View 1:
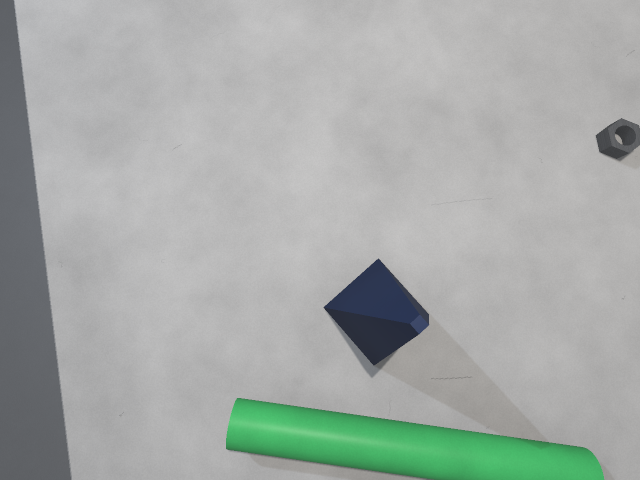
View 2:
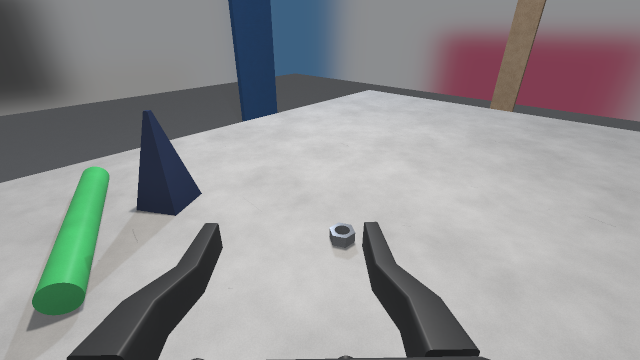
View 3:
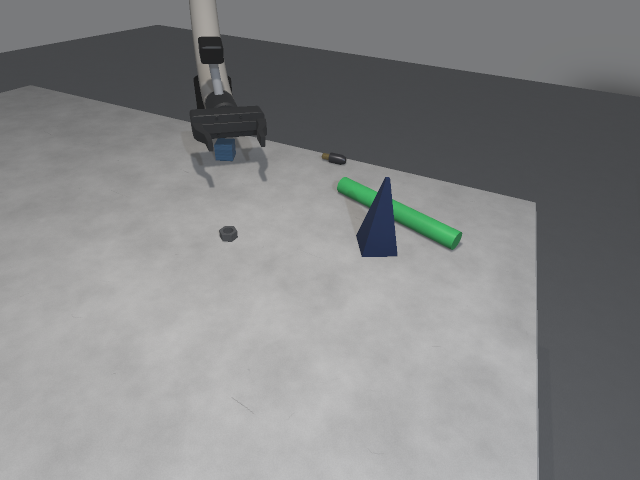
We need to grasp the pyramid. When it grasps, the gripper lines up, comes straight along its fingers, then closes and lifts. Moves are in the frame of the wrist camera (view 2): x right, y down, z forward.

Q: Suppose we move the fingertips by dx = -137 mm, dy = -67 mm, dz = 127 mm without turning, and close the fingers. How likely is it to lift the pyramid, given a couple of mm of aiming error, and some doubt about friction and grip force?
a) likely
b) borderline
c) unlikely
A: c

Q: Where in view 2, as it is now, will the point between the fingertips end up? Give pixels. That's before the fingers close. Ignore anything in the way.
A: [147, 131]

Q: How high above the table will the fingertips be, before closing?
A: 80 mm
